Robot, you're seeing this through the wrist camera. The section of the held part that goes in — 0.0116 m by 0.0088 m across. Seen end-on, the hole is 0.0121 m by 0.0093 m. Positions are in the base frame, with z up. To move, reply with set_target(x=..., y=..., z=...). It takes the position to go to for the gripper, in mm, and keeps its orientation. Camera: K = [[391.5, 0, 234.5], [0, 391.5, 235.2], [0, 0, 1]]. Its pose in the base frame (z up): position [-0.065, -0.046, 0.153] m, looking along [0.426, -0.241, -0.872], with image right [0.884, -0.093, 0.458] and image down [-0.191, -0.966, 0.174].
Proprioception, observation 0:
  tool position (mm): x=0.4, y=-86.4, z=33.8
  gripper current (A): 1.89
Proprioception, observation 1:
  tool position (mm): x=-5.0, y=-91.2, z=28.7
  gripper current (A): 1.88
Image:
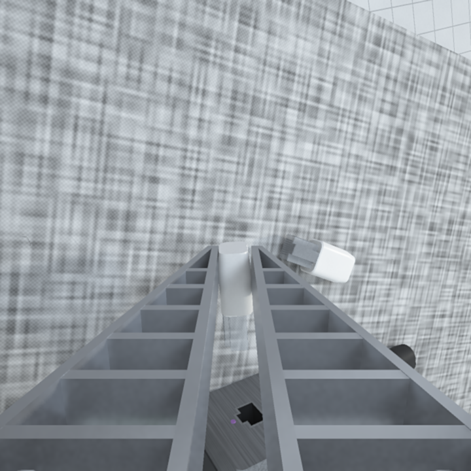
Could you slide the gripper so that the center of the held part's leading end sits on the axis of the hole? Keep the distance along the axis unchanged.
set_target(x=-1.9, y=-91.2, z=27.0)

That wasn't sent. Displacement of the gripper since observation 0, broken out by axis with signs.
x=-5.4, y=-4.8, z=-5.1
